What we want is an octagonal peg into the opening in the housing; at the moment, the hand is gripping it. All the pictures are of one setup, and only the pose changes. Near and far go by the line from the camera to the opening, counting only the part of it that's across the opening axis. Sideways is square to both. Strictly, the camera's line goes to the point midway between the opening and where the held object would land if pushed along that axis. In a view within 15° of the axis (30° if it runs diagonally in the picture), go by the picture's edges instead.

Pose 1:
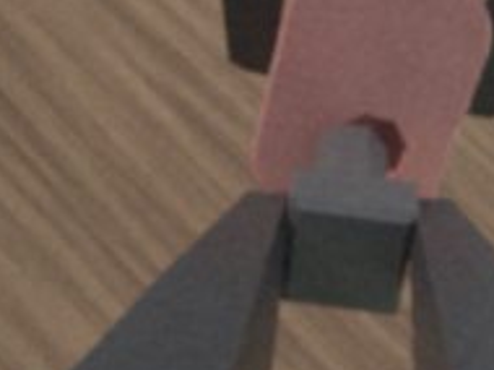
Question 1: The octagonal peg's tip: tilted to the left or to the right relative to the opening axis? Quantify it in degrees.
0°

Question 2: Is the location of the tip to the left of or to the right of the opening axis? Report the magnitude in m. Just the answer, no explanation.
0.0024 m left
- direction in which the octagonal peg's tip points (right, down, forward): [0.03, -0.48, 0.87]

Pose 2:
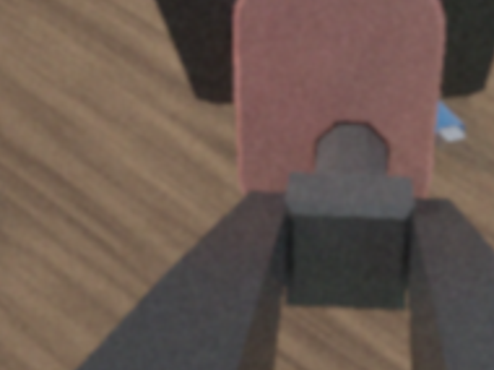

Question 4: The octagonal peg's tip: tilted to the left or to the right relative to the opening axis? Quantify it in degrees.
0°

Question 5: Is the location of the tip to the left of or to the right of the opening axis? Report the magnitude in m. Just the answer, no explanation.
0.0000 m
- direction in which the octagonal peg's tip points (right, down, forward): [0.03, -0.48, 0.88]

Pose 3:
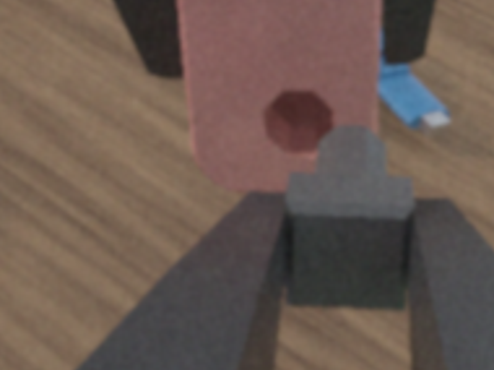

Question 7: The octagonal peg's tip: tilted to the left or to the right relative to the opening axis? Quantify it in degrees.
0°

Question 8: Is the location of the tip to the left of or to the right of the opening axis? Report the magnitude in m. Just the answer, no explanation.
0.0077 m right
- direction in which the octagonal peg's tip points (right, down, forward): [0.03, -0.48, 0.88]

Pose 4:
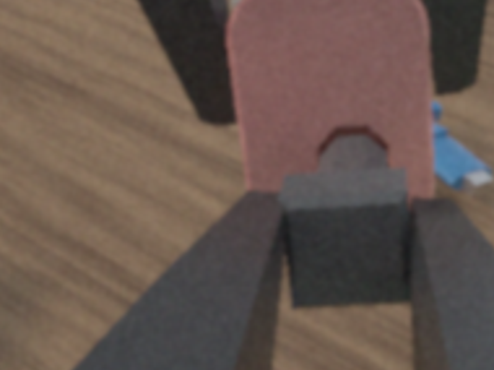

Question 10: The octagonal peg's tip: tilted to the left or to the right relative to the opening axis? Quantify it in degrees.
0°

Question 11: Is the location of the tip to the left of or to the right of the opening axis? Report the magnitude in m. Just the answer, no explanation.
0.0001 m right
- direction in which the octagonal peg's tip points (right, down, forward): [0.04, -0.39, 0.92]

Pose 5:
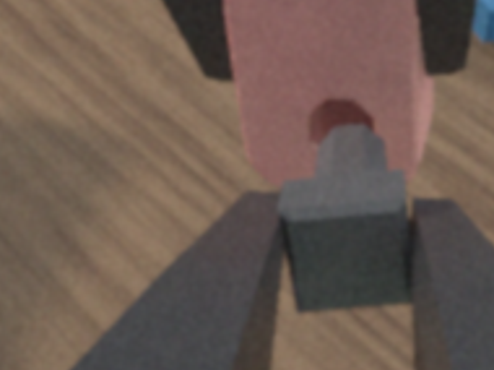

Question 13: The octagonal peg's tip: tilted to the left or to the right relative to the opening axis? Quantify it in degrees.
8° left

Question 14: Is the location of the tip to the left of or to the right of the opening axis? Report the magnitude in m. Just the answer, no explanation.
0.0028 m right
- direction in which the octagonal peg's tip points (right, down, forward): [0.03, -0.48, 0.88]

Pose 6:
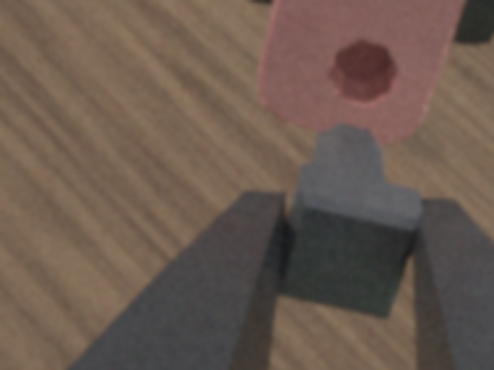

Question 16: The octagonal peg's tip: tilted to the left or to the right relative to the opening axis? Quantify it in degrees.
1° left

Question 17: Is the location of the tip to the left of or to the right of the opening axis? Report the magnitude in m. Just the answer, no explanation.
0.0021 m left
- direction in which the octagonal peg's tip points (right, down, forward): [0.01, -0.49, 0.87]

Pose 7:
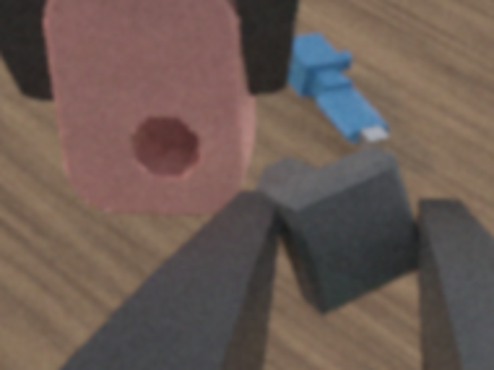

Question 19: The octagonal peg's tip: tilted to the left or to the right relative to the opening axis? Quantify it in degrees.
16° left

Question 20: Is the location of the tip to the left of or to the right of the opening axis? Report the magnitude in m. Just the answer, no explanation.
0.0179 m right
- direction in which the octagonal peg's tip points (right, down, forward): [-0.36, -0.19, 0.91]

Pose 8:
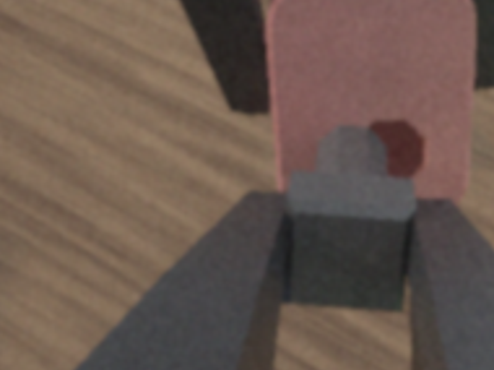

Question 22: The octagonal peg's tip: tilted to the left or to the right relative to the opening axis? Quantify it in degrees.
4° right

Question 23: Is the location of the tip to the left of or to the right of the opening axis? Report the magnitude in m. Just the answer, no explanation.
0.0052 m left
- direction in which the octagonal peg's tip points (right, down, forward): [0.03, -0.48, 0.88]
